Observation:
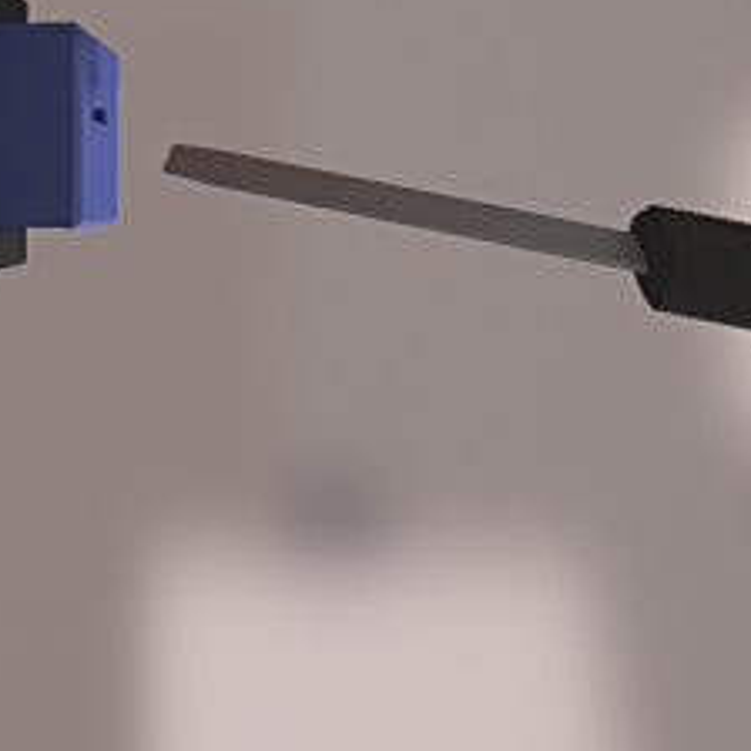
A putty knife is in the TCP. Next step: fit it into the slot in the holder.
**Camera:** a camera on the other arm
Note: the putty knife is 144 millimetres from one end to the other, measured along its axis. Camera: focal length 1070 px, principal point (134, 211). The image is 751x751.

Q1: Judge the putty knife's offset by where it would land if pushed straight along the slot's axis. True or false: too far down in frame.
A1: True
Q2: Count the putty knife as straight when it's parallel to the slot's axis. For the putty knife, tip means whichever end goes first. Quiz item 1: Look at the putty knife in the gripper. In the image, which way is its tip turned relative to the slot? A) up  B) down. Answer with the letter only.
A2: A
